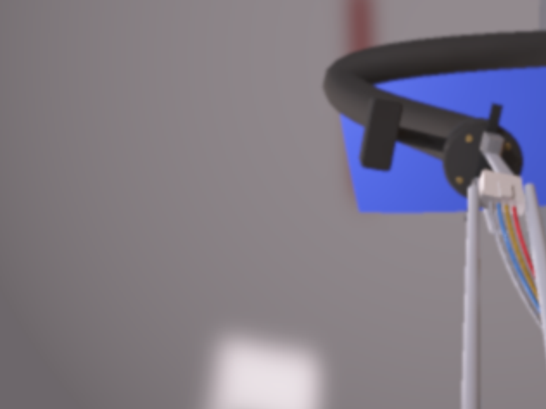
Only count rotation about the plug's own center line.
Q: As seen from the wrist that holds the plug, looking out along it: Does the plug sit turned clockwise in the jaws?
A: yes
